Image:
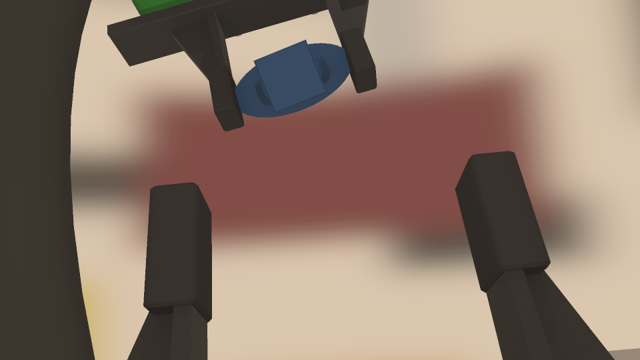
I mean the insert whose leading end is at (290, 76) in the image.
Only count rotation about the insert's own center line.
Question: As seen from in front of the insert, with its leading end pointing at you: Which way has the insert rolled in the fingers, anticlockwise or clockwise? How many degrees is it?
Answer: 6° anticlockwise
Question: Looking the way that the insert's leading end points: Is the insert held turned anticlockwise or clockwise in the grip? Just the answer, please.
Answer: clockwise
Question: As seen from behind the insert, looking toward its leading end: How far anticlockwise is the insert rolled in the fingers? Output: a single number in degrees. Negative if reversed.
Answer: -6
